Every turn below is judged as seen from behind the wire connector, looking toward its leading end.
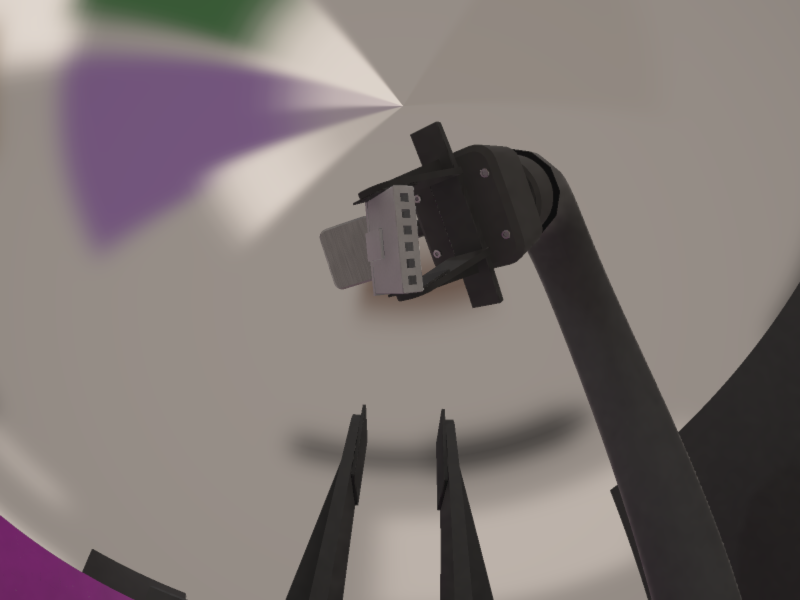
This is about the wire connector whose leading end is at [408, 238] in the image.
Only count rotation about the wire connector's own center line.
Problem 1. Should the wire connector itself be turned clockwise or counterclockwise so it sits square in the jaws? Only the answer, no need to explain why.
Clockwise
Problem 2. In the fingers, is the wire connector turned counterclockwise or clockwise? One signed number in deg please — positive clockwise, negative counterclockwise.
-16.5
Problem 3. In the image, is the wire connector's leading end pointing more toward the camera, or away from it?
Toward
